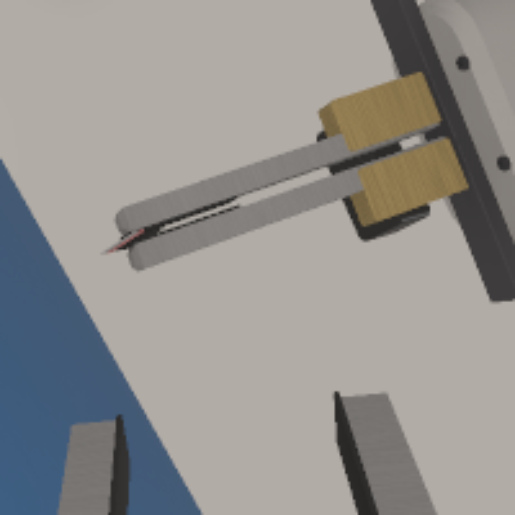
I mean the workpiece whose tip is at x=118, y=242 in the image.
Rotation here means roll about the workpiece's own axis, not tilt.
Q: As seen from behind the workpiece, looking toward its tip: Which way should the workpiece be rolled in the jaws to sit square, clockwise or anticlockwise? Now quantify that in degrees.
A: 12° anticlockwise

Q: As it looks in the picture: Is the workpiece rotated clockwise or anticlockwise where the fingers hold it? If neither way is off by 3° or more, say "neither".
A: anticlockwise

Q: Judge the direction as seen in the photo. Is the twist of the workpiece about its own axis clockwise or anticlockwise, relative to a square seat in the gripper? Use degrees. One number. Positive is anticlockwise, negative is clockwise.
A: 12
